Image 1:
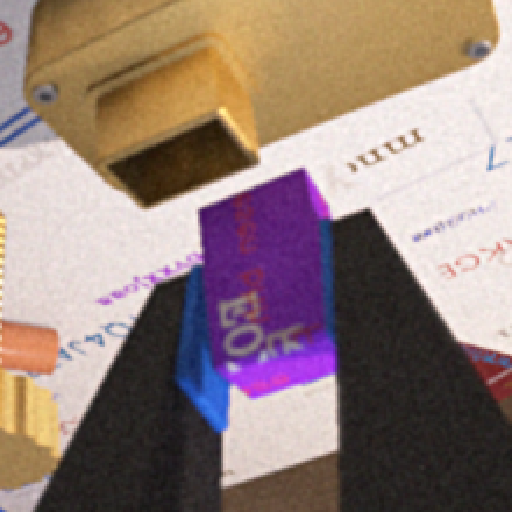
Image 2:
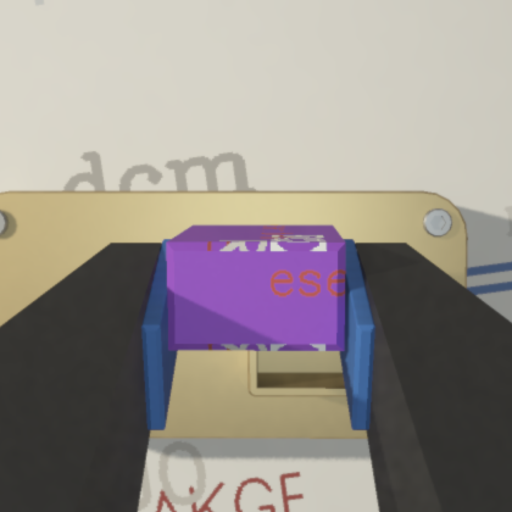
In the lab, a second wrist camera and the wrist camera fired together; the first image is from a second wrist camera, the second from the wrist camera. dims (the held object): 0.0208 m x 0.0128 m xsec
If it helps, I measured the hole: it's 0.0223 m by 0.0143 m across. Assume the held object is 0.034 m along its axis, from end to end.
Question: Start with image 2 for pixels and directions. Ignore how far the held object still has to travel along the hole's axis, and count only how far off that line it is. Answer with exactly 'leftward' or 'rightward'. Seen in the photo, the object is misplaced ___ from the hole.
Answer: leftward

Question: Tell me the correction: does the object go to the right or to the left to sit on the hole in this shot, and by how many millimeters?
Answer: To the right, 10.1 millimeters

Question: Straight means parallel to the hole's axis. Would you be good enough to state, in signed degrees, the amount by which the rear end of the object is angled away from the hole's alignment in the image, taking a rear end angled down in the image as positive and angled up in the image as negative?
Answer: +3°

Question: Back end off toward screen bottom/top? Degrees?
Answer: Toward screen bottom, 3°

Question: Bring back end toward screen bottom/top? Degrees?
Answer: Toward screen top, 3°

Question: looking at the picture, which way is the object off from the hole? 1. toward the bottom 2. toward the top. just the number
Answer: 2

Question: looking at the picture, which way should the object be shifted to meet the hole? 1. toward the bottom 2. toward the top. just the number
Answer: 1

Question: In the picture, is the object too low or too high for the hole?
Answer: It's too high in the picture.
